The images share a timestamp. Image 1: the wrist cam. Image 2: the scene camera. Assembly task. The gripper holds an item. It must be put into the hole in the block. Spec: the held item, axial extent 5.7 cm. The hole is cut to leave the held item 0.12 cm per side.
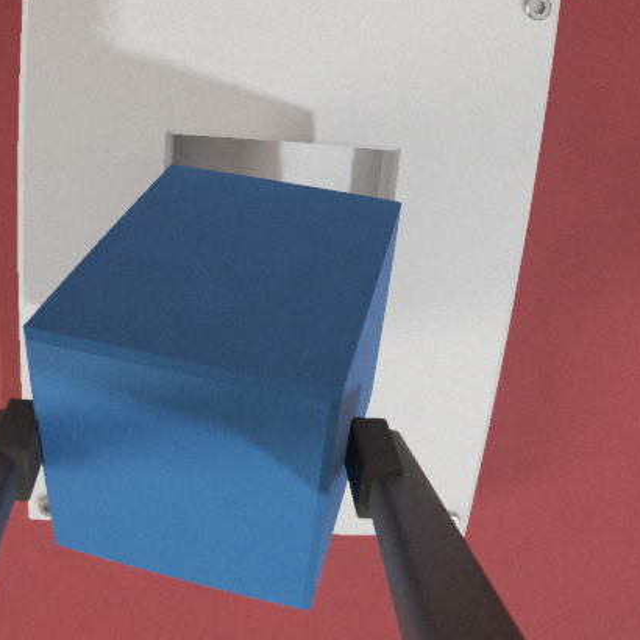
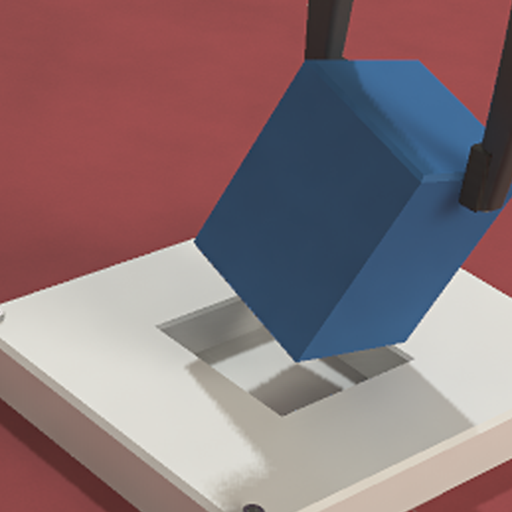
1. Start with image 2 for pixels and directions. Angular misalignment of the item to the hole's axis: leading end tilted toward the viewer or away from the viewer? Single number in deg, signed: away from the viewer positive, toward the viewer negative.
1
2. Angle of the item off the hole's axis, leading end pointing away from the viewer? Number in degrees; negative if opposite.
1
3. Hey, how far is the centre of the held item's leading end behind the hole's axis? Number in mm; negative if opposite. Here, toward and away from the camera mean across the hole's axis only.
1.6
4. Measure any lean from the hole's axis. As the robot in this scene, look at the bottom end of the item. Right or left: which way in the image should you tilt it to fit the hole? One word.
right
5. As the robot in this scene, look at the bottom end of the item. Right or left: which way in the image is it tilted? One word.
left
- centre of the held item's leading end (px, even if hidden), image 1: (277, 280)
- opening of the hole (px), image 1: (274, 250)
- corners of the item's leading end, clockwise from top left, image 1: (179, 168), (395, 204), (367, 384), (178, 345)
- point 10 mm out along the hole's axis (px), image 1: (277, 265)
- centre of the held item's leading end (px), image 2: (298, 296)
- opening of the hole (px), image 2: (284, 342)
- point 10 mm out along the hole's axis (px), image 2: (290, 308)
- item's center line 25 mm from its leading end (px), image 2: (349, 219)
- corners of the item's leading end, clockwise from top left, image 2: (197, 247), (301, 236), (397, 343), (294, 361)
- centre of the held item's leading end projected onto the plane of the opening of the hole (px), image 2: (291, 340)
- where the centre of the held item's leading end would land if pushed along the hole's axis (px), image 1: (273, 260)
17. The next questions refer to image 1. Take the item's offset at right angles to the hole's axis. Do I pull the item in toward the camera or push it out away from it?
Pull it in toward the camera, 2.0 mm.
